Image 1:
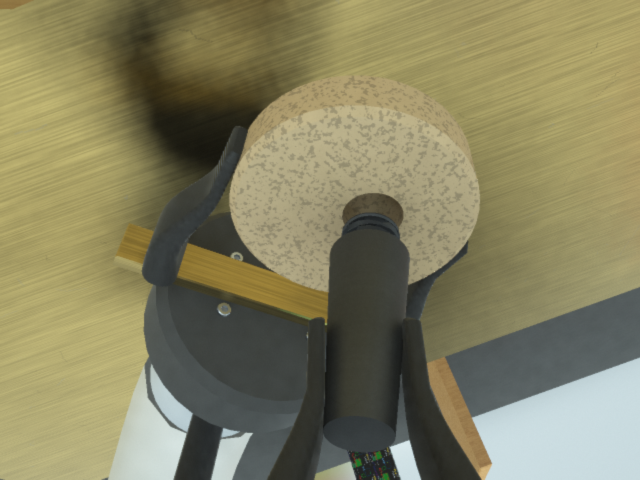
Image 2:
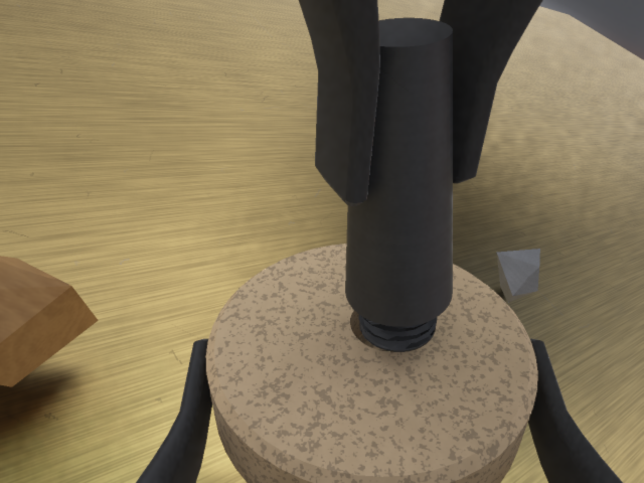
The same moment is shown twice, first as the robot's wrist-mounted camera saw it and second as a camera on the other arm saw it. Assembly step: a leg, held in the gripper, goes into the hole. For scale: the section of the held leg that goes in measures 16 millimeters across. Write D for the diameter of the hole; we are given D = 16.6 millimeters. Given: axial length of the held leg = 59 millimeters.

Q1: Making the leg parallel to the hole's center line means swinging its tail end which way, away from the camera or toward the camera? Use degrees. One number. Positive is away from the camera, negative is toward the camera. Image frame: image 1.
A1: 2
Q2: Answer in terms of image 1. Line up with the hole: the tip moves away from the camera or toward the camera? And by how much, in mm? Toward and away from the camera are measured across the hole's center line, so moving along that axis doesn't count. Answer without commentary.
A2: Toward, 3.7 mm
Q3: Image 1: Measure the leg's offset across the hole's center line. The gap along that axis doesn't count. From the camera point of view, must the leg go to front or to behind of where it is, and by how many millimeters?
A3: To front, 3.7 mm
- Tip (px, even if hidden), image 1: (370, 232)
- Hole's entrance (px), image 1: (372, 216)
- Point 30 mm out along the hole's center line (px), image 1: (375, 303)
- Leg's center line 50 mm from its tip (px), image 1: (361, 394)
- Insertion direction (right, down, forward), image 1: [0.04, -0.71, 0.71]
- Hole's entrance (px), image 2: (388, 322)
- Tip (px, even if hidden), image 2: (397, 325)
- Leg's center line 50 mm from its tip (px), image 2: (401, 91)
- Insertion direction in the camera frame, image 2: [0.00, 0.81, 0.59]
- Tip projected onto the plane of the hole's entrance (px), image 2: (396, 334)
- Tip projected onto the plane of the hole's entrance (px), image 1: (370, 226)
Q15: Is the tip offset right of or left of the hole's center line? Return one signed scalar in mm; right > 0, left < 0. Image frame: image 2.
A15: 1.9
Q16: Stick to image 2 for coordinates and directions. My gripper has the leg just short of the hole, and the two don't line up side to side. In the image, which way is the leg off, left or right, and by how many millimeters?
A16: Right, 1.9 mm
